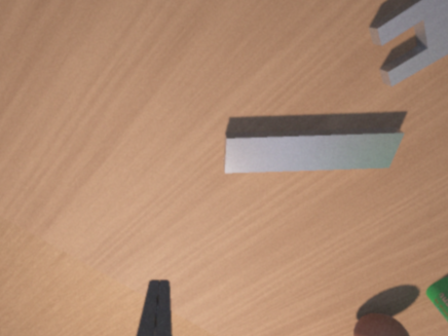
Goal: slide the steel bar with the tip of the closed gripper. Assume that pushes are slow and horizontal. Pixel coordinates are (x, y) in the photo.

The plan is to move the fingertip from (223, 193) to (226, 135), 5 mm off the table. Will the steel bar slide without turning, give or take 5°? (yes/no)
no
